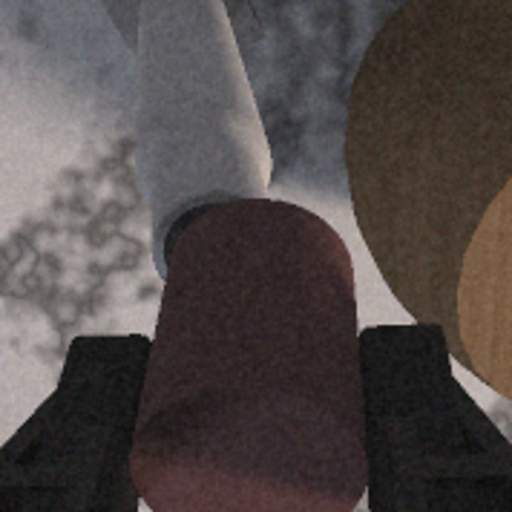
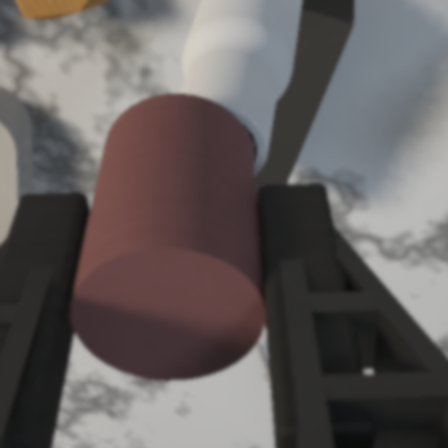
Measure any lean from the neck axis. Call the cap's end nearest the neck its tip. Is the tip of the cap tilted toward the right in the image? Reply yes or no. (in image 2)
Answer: no
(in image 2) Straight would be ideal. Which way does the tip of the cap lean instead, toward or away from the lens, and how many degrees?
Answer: Away from the lens, 5.2°
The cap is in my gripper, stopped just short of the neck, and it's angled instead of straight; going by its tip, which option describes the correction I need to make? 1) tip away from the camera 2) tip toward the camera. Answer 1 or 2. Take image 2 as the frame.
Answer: 2
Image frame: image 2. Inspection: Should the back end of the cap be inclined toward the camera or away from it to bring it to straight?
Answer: The back end should be inclined 5.2° away from the camera.
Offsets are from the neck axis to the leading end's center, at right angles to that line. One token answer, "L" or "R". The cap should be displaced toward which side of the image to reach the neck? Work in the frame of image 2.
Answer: R
